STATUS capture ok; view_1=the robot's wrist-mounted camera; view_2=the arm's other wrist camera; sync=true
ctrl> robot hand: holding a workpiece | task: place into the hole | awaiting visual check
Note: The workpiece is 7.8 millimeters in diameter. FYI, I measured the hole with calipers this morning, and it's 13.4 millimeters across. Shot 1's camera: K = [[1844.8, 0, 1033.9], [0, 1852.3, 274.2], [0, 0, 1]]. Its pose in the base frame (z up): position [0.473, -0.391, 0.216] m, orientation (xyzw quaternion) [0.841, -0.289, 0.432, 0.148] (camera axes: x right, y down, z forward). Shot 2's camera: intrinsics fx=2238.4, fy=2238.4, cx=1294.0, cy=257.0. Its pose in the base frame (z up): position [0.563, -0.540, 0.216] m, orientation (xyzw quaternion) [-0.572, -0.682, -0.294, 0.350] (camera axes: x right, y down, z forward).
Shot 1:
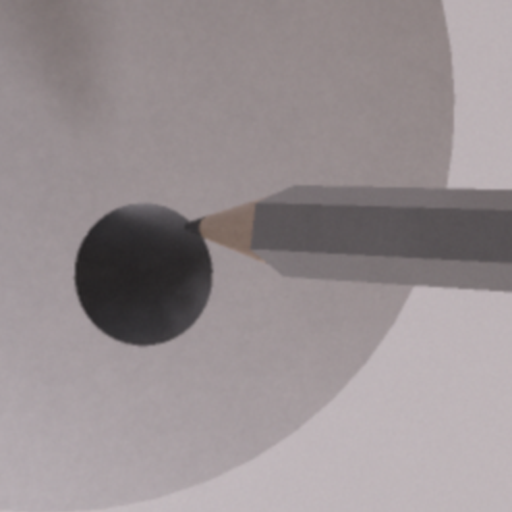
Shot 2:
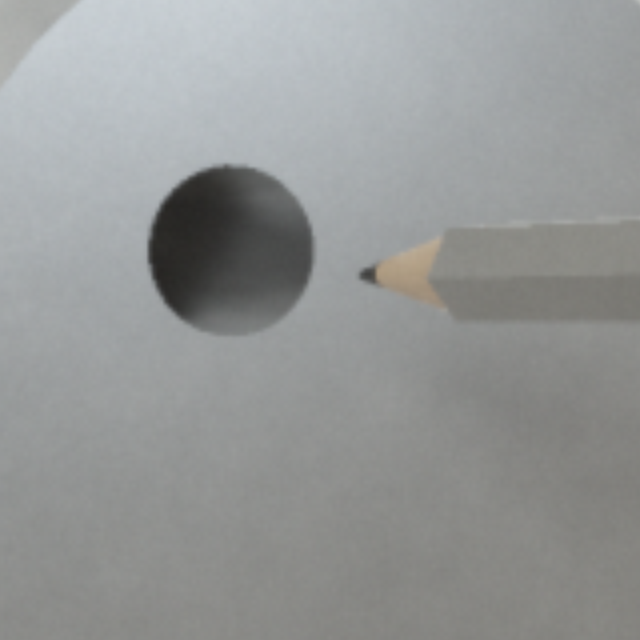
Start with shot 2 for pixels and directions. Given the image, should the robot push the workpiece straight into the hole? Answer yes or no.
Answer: No. Tilt the workpiece's tail end 2.3° farther from the camera, pivoting on its leading end. Move the workpiece 4.3 mm closer to the camera. Then guide it straight in.

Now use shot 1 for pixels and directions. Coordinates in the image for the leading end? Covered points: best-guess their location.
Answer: (188, 226)

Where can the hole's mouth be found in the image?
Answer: (145, 274)

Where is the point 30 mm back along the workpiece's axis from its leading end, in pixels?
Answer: (398, 235)

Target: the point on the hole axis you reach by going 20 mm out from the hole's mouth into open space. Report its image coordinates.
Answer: (267, 274)

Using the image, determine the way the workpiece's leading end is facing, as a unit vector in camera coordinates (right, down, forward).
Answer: [-0.82, -0.04, 0.57]

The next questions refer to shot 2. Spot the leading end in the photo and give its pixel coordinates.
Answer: (363, 275)

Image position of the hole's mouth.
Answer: (233, 250)

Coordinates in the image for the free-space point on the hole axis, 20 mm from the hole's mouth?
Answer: (381, 250)

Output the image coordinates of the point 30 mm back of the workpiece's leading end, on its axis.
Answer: (597, 269)

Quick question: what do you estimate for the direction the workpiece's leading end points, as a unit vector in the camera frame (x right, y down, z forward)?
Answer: [-0.79, 0.02, 0.61]

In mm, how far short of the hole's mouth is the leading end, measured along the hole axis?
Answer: 10.7 mm

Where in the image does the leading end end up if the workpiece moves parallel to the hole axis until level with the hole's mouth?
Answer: (286, 274)

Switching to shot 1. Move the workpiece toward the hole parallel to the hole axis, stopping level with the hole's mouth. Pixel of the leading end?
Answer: (125, 228)
